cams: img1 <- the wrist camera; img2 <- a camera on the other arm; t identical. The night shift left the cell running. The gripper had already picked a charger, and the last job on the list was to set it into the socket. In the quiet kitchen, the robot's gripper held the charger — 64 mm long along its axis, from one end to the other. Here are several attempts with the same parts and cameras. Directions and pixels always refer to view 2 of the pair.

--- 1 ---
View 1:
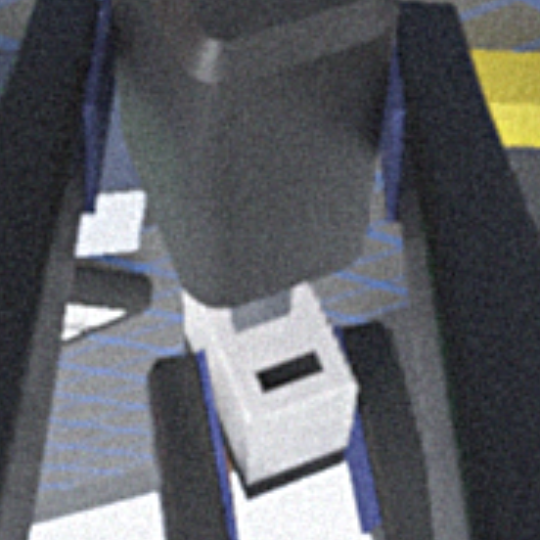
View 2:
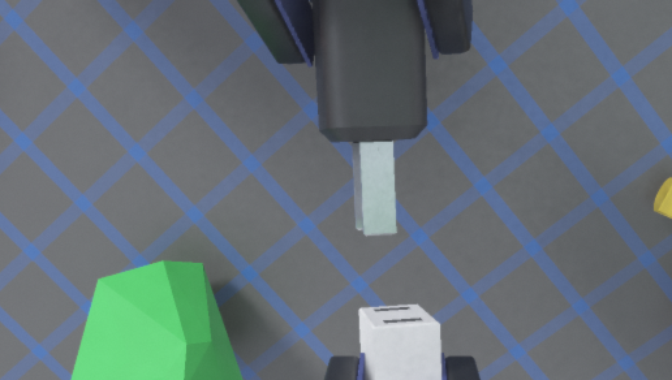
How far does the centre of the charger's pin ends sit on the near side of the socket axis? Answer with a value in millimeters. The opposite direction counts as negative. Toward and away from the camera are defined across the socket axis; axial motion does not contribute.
0.5

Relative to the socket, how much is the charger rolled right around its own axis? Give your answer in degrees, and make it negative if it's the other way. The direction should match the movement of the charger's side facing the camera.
-1

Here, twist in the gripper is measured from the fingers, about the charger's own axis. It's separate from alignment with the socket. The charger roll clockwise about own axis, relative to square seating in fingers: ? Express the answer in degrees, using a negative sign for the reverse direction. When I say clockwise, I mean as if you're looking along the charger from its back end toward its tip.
-22
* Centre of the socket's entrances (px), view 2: (397, 314)
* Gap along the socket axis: 17.1 mm

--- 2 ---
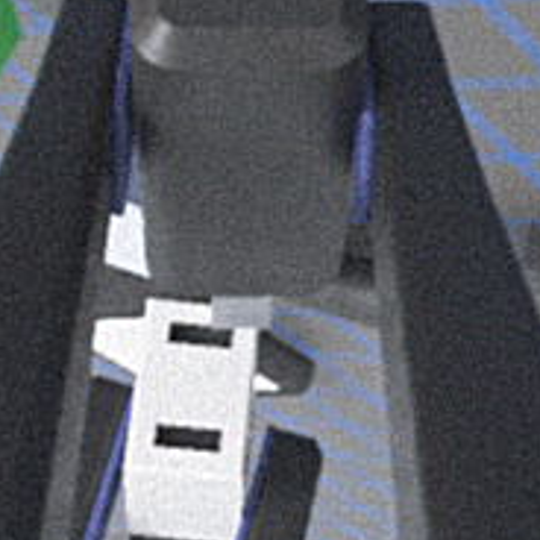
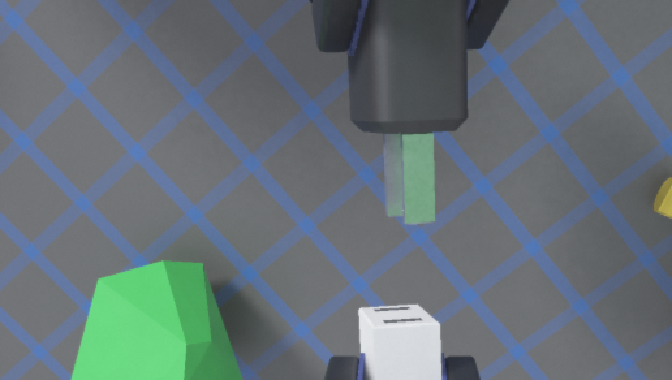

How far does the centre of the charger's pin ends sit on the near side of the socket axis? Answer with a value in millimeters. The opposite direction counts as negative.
-5.9

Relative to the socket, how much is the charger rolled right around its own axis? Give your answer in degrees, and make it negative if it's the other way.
6

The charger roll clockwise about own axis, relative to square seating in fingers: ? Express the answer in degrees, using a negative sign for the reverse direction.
-2
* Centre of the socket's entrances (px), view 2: (397, 314)
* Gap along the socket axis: 18.8 mm

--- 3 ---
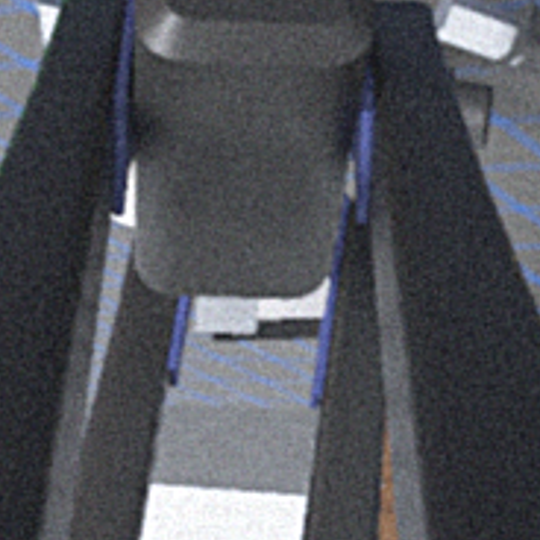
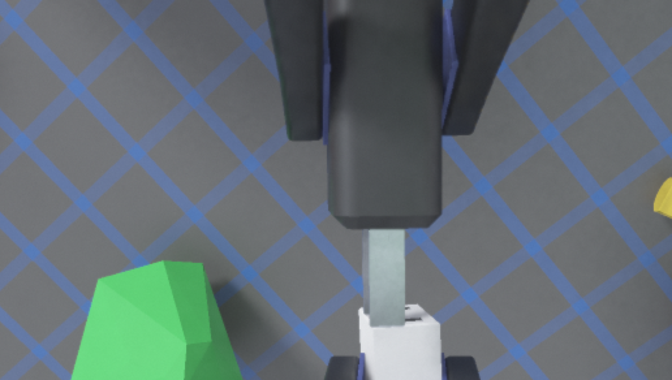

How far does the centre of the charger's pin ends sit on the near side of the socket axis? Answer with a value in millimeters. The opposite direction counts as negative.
15.1

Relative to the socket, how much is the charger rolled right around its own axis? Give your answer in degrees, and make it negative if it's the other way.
-3

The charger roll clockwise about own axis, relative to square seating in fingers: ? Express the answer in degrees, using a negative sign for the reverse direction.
0
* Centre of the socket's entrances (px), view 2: (397, 314)
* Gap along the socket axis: 1.8 mm
